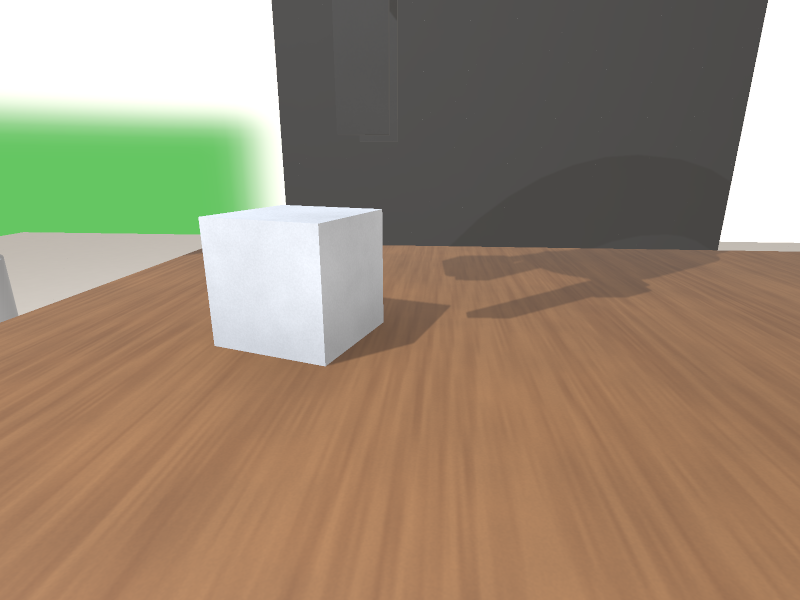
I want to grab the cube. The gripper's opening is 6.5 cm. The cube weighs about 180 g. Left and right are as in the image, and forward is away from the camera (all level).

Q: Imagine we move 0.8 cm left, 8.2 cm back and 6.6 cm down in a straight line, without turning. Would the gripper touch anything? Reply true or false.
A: true
